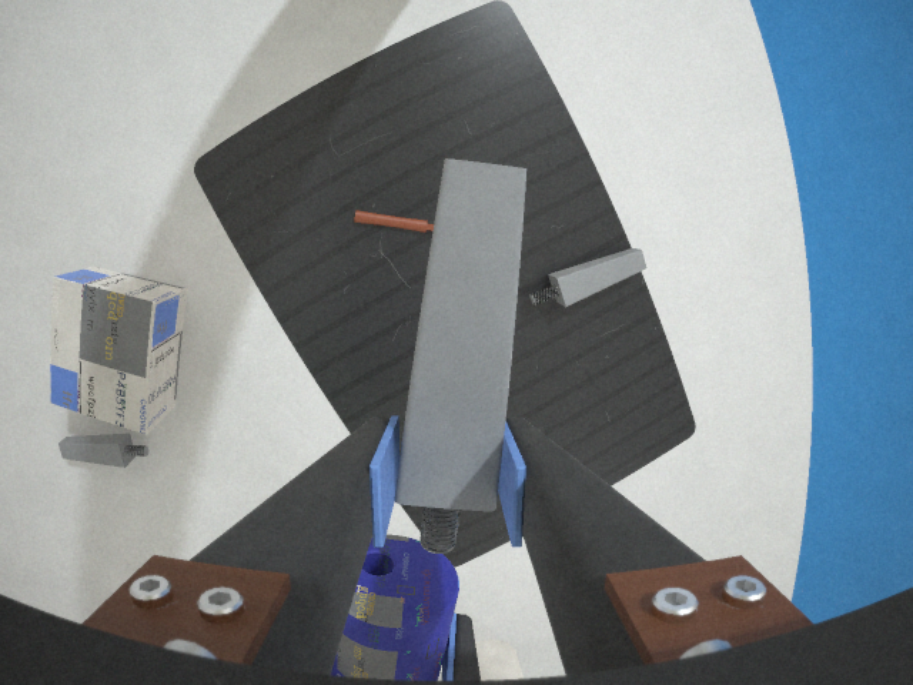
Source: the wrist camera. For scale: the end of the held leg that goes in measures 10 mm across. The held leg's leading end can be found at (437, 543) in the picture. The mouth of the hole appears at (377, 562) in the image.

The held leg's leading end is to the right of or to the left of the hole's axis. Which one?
Right

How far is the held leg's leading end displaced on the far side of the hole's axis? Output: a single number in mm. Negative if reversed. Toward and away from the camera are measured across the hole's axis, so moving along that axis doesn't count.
-14.8

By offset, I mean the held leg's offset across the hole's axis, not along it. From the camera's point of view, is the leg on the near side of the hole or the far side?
The near side.

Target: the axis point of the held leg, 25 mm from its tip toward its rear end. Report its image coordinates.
(446, 467)

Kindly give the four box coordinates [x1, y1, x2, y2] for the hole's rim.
[360, 551, 394, 573]

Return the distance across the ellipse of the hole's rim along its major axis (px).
33

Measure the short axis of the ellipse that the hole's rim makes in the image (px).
22

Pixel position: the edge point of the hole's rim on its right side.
(394, 564)

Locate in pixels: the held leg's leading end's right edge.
(454, 544)

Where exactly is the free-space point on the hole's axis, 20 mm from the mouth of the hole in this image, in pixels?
(381, 515)

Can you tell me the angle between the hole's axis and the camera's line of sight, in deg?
47

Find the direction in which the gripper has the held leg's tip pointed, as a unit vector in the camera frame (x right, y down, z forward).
[-0.11, 0.95, 0.30]

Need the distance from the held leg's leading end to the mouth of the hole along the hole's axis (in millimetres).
24.4

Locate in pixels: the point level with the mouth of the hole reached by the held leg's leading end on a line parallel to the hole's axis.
(427, 601)
